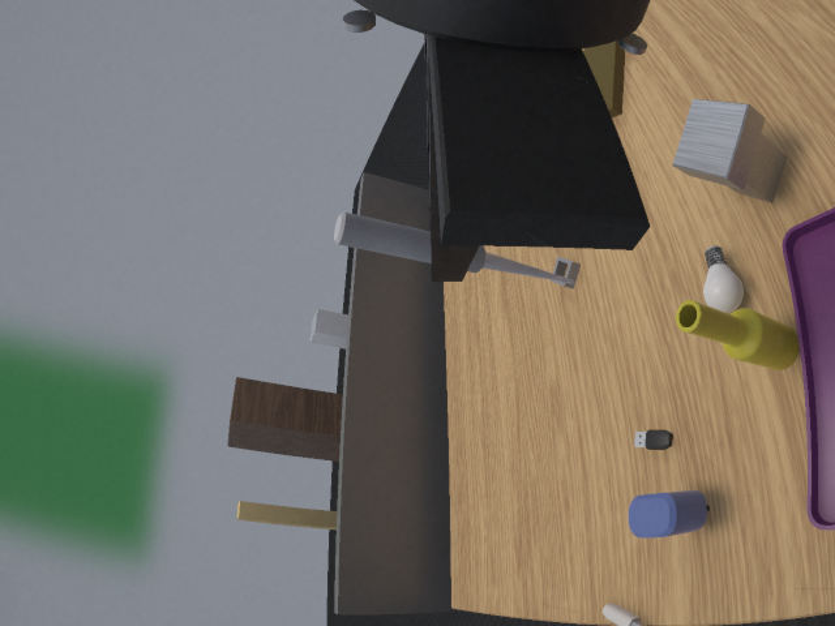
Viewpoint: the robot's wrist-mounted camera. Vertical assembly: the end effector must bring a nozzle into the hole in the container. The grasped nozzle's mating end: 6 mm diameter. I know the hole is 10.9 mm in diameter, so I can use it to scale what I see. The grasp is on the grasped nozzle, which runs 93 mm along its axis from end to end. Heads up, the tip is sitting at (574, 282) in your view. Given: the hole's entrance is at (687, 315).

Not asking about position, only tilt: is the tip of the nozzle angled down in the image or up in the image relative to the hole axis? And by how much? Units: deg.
1 degree up

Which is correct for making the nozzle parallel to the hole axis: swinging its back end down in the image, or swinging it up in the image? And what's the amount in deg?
1 degree up

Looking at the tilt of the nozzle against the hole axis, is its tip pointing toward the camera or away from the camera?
Away

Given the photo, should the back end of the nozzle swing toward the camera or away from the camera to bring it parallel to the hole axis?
Away

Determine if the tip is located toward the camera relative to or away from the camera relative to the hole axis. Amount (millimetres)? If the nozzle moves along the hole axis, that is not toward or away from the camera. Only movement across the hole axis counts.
5.5 mm away

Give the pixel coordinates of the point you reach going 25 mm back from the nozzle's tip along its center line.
(522, 269)

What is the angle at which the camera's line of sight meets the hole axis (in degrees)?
39

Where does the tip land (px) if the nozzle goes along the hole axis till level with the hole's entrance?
(679, 314)

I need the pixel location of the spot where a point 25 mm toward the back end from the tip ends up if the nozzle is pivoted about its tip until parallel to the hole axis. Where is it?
(521, 267)

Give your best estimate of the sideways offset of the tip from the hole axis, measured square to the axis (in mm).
5.5
